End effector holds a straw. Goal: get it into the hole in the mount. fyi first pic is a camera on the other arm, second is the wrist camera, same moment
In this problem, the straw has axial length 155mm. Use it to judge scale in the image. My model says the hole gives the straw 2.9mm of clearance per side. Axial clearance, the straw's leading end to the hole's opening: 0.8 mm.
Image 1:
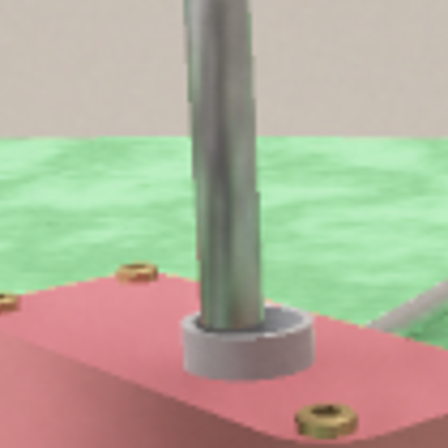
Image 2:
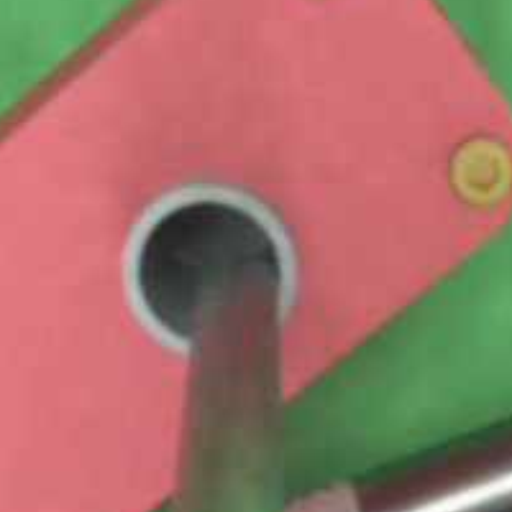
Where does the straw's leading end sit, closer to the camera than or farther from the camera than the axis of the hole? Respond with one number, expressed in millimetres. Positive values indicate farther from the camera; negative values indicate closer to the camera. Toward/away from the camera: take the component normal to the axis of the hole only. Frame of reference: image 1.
-2.5
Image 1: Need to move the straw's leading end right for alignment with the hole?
yes
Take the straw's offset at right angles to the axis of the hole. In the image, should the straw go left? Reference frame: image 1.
No
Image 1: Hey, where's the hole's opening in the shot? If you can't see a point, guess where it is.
(247, 320)
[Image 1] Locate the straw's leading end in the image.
(232, 319)
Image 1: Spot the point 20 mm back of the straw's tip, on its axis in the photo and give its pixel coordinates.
(224, 155)
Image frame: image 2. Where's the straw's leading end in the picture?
(237, 294)
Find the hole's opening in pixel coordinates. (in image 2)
(209, 273)
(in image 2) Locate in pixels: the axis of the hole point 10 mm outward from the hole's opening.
(207, 299)
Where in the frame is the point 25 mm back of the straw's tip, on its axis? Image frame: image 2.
(234, 365)
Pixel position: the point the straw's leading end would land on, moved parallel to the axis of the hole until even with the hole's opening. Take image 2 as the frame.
(237, 292)
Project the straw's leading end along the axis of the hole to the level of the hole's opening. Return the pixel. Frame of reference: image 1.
(232, 326)
